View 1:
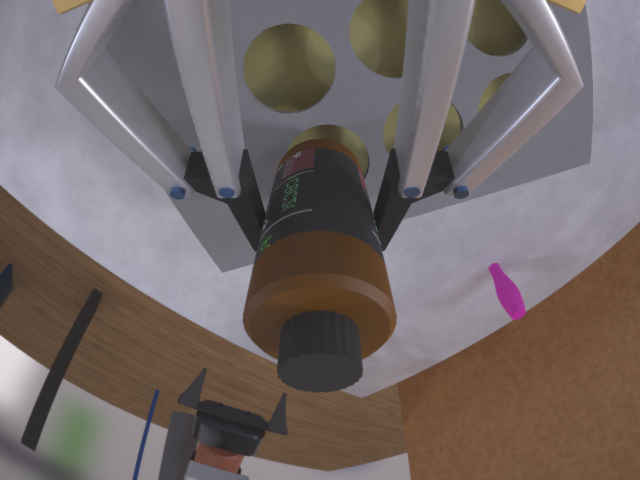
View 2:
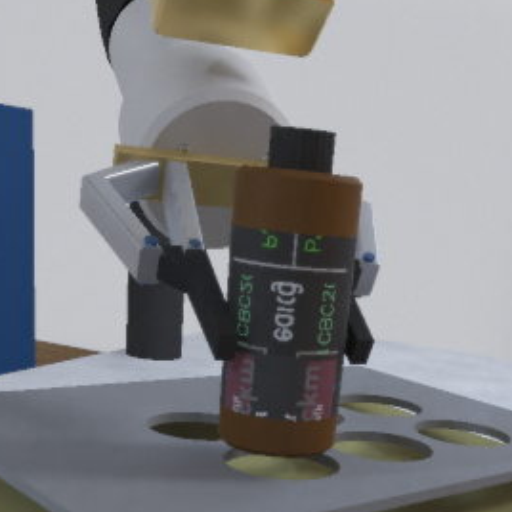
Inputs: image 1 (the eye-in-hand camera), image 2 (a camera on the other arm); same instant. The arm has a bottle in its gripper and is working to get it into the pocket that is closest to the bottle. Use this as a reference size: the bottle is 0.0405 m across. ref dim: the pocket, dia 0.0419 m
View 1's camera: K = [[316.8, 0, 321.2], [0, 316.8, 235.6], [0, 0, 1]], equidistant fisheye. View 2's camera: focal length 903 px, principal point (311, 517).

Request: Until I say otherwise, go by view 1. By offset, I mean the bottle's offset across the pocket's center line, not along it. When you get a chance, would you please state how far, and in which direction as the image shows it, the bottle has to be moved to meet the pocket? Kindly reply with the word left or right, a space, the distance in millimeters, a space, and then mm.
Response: right 4 mm
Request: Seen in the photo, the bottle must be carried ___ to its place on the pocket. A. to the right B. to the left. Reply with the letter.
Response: A
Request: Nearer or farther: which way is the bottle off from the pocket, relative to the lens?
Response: Farther
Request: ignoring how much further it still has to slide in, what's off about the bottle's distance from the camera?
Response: it's too far
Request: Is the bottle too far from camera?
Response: Yes
